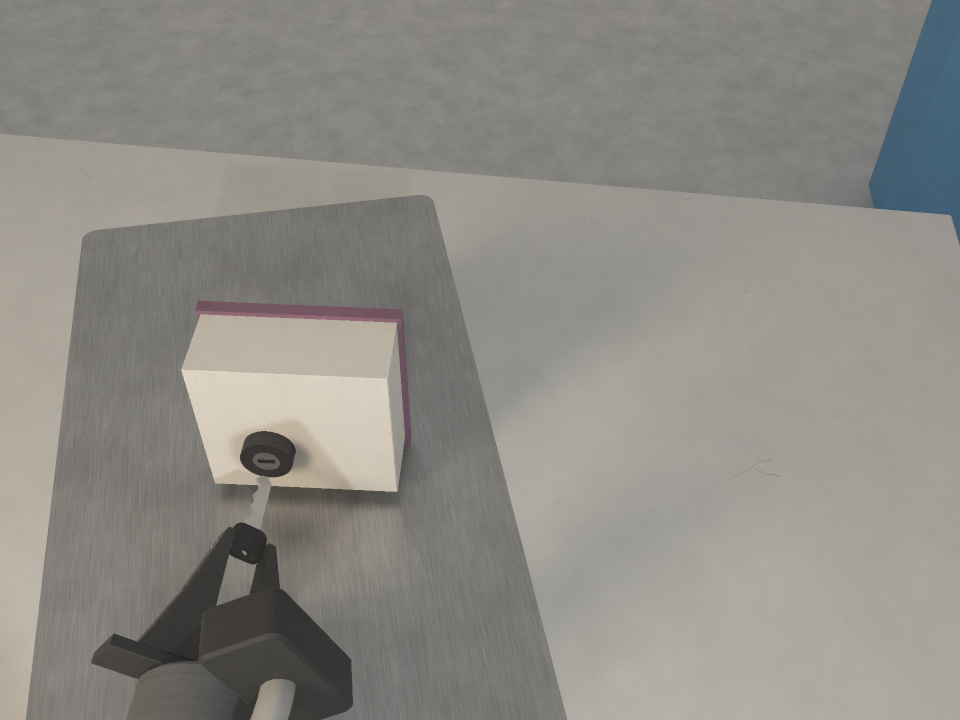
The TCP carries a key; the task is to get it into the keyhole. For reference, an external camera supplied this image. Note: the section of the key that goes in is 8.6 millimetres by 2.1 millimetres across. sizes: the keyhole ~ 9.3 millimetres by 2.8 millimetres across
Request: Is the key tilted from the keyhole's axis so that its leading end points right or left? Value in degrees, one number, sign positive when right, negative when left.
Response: 0.8
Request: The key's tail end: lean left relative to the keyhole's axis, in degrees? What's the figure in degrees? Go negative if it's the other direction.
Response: 0.8
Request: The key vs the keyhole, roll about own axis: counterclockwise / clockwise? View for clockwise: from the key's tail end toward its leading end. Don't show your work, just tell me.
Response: clockwise
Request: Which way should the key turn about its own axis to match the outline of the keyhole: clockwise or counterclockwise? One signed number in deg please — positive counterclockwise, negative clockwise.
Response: 36.3
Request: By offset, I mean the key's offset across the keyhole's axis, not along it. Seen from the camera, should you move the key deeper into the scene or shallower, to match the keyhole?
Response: Shallower
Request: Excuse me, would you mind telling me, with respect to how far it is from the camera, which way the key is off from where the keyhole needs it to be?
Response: Too far from the camera
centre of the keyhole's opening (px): [266, 461]
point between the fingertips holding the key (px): [247, 539]
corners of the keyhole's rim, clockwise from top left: [257, 459], [274, 460], [275, 463], [258, 462]
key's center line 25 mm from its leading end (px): [254, 516]
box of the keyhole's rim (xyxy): [257, 459, 275, 463]
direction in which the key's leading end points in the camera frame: [0.07, -0.72, 0.69]
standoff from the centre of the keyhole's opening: 8.8 mm
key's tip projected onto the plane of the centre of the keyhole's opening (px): [267, 464]
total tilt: 0.9°
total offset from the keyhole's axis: 2.5 mm
